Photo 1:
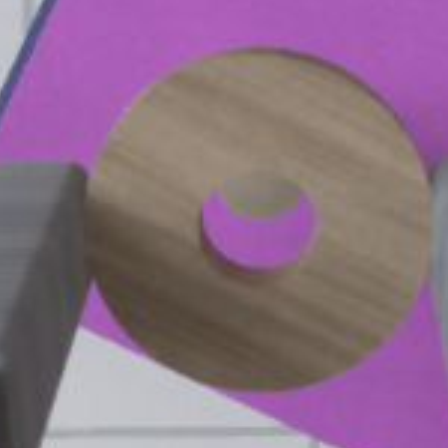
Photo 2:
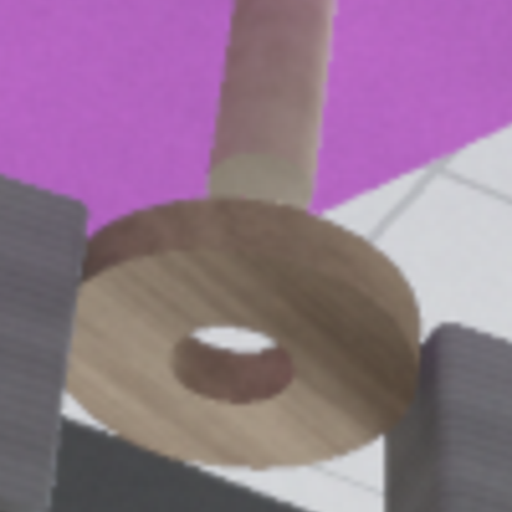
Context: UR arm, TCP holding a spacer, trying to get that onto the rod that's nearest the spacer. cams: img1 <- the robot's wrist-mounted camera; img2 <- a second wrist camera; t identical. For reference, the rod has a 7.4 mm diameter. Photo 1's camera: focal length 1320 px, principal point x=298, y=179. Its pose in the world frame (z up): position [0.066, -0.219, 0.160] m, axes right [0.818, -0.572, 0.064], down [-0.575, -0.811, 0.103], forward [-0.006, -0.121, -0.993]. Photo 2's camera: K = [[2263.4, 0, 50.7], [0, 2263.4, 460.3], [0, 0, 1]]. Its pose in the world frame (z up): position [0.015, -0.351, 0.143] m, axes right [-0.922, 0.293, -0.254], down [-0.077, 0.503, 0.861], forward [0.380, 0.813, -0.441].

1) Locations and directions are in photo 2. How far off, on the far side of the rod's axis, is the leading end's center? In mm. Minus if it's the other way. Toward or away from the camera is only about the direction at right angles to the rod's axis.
-0.2
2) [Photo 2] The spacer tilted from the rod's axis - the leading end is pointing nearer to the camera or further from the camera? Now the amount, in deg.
0°
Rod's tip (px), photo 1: x=260, y=175
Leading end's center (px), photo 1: x=260, y=212
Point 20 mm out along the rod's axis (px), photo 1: x=250, y=246
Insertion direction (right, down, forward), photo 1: [0.00, -0.23, 0.97]
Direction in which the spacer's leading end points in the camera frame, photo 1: [0.00, -0.23, 0.97]
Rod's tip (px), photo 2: x=259, y=189
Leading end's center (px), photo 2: x=238, y=313
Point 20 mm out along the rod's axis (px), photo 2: x=227, y=427
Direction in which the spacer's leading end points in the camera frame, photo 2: [0.15, -0.83, 0.54]
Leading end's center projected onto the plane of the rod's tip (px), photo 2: x=255, y=186
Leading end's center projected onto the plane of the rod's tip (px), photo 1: x=264, y=177
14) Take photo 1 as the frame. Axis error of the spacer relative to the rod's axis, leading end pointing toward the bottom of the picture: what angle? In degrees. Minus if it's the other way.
0
